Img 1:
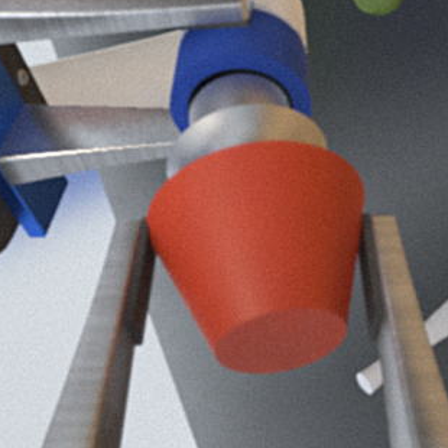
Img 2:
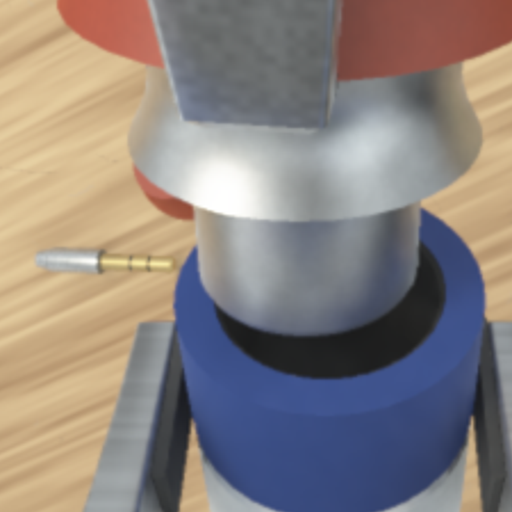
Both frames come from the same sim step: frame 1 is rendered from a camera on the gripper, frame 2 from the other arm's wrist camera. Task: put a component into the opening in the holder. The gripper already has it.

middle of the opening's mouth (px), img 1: (240, 109)
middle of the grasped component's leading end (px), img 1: (238, 110)
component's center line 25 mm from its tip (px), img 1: (254, 196)
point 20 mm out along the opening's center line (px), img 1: (238, 175)
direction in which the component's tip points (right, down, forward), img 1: [-0.18, -0.69, 0.70]
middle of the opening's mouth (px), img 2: (330, 286)
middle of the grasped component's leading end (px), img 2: (309, 269)
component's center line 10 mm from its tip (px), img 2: (307, 185)
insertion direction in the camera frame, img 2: [0.00, 0.78, 0.63]
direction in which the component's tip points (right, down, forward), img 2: [-0.01, 0.87, 0.50]
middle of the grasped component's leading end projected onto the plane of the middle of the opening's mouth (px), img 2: (309, 286)
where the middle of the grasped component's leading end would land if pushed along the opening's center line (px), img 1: (239, 103)

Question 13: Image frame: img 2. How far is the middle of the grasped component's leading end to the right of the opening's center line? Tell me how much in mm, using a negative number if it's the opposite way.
-2.1

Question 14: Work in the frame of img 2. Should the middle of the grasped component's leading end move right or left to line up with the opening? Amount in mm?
2.1 mm right

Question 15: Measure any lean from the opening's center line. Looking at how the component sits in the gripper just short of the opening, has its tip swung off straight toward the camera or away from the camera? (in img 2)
Its tip has swung 9° toward the camera.

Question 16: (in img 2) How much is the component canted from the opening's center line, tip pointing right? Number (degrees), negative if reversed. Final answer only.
-1

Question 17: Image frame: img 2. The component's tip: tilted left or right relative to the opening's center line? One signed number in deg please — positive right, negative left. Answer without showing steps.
-1

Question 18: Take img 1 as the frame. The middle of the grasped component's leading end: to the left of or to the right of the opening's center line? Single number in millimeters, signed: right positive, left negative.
-0.5

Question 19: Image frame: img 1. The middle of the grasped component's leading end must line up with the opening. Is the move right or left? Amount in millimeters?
0.5 mm right
